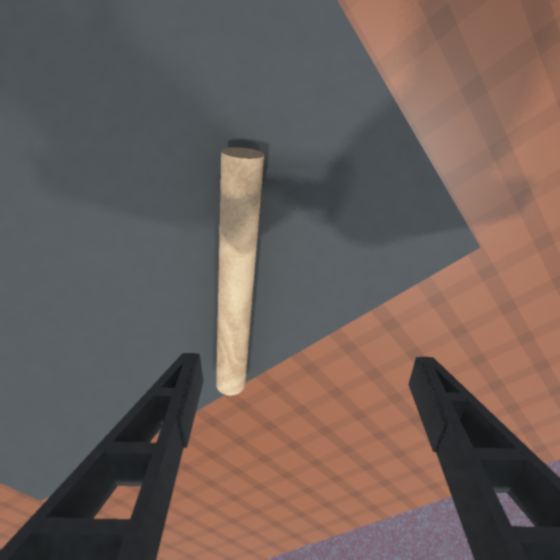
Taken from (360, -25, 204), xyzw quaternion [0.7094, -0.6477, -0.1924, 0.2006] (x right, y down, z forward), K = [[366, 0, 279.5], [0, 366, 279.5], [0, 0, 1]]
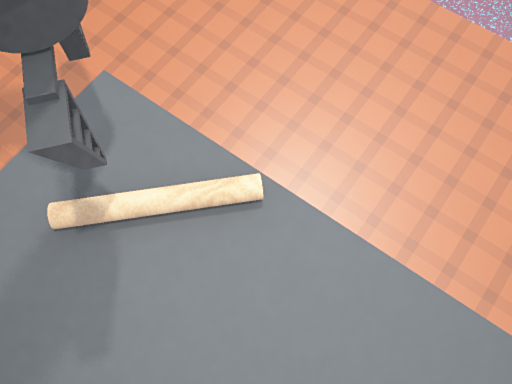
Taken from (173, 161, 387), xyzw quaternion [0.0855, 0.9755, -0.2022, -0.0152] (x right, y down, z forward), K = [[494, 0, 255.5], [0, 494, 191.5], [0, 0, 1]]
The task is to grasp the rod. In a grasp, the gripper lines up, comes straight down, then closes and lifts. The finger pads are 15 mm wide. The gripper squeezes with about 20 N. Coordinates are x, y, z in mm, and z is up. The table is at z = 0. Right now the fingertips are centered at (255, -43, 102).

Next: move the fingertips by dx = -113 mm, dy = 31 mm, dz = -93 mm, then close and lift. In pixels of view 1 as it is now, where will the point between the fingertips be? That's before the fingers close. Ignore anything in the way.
(241, 381)

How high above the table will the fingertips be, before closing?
9 mm

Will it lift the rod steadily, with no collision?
Yes.
